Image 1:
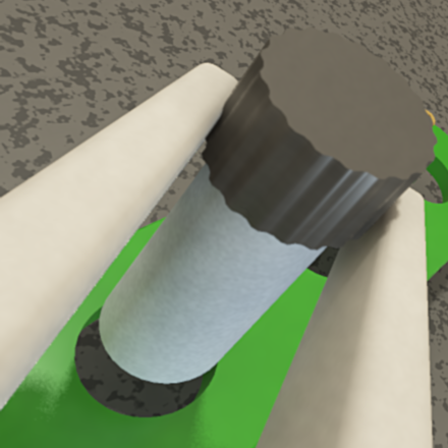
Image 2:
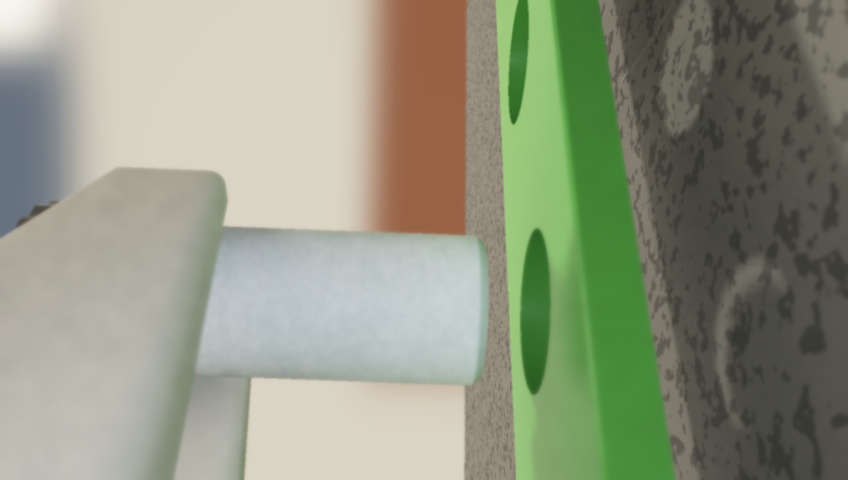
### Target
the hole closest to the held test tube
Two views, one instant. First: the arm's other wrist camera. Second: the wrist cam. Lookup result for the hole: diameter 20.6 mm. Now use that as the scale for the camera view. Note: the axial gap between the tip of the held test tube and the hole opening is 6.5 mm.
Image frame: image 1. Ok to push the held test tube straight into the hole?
Yes. It's lined up and straight, so push it straight in.
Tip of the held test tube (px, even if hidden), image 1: (166,326)
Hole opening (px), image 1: (151,351)
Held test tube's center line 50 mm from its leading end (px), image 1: (340,118)
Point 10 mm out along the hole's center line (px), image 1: (178,319)
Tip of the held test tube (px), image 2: (480,310)
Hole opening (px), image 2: (533,310)
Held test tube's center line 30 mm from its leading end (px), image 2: (241,301)
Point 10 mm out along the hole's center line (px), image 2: (453,307)
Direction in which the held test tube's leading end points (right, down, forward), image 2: [1.00, 0.04, 0.01]
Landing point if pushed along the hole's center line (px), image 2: (532,312)
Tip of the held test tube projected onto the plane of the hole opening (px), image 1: (149,347)
